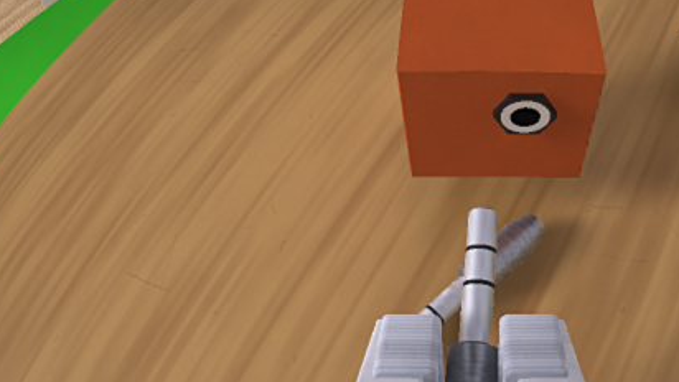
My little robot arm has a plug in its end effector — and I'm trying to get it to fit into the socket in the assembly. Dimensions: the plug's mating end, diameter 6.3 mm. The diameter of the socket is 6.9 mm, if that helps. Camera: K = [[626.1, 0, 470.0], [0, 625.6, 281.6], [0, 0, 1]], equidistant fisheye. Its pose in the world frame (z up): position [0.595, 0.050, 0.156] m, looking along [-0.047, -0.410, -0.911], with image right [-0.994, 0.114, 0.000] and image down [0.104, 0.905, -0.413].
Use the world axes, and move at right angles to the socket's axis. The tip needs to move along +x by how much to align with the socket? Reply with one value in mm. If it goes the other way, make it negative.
-9.3
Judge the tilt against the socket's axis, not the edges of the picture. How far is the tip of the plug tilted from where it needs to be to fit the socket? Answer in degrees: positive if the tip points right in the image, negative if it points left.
+4°
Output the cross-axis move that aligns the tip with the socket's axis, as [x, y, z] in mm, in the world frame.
[-9.3, 1.1, 6.1]
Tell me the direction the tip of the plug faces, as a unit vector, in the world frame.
[-0.18, -0.98, 0.09]
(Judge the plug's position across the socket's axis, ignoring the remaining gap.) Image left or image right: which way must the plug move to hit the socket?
Image right
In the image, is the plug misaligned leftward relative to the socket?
Yes
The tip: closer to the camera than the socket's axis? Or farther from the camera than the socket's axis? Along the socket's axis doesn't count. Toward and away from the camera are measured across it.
farther
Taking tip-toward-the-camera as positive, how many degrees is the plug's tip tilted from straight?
5 degrees
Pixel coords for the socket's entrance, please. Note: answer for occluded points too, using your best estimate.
(525, 117)
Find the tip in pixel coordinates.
(483, 211)
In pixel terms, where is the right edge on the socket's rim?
(540, 116)
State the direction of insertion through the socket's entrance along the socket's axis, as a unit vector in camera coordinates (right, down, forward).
[0.00, -0.91, 0.41]
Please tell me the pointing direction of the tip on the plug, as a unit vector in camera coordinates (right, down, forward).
[0.07, -0.94, 0.33]
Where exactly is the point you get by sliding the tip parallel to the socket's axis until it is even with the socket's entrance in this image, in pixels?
(482, 133)
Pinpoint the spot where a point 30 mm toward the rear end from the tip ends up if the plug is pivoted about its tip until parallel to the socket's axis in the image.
(485, 345)
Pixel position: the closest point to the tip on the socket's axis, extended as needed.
(530, 195)
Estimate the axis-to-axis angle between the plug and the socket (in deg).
7 degrees
